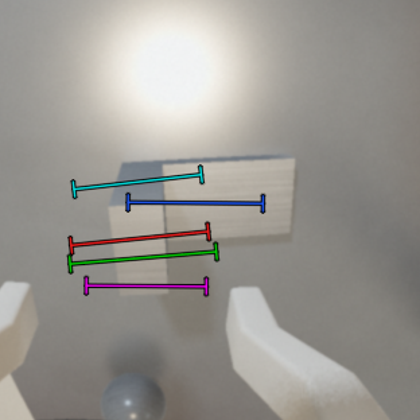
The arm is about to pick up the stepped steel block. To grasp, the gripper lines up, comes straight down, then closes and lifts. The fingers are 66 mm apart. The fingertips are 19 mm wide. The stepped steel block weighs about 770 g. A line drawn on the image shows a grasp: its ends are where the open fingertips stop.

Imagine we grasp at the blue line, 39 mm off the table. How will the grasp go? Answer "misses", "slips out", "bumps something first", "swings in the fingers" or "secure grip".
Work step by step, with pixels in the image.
Open fingertips: [128, 202] and [263, 203]
Way in: a finger hits the stepped steel block at [121, 241].
Answer: bumps something first
